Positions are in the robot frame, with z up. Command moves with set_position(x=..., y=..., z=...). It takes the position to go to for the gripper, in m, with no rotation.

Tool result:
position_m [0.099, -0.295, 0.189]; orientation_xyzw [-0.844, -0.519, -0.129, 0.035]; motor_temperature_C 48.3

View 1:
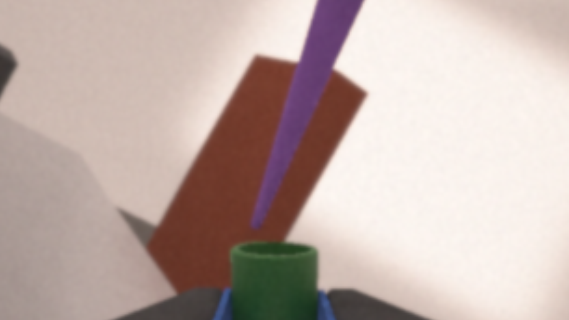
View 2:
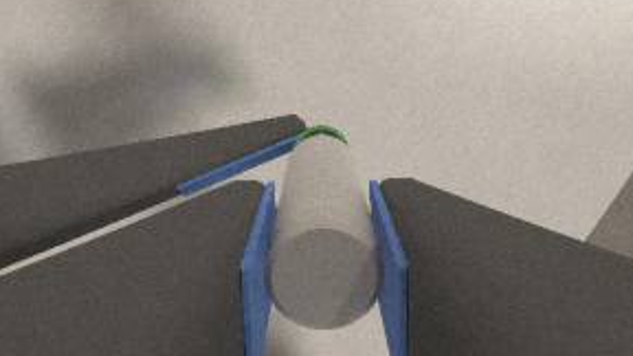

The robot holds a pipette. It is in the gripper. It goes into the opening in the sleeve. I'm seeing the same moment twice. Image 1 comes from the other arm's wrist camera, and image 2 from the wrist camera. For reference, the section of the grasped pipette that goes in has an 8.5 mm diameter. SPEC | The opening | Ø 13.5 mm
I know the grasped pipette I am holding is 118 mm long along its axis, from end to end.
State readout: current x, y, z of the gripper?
[0.099, -0.295, 0.189]
